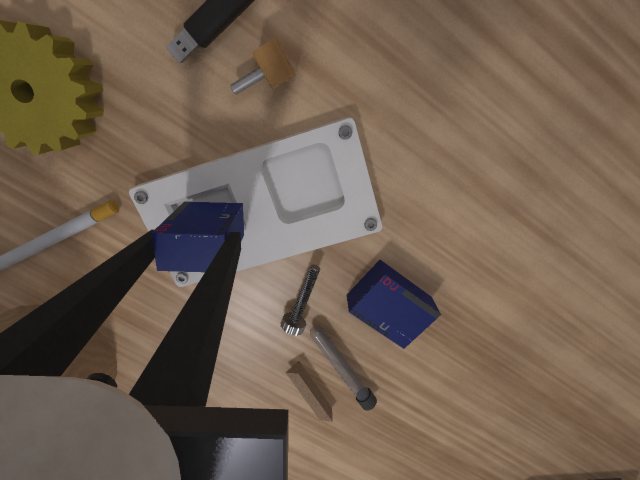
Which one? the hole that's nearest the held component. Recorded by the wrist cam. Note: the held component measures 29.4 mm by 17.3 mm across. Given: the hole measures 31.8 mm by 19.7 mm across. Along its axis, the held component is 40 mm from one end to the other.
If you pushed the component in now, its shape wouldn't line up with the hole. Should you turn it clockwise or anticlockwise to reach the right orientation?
Turn it anticlockwise.
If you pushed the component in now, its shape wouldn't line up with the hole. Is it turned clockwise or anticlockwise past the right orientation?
It's turned clockwise past it.
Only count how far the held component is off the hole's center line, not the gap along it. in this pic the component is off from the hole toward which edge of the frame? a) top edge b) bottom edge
b
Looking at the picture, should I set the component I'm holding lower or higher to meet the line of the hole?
higher
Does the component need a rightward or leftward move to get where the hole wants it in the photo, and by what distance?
Leftward, 5 mm
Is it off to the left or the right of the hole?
right
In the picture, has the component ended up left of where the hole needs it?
No
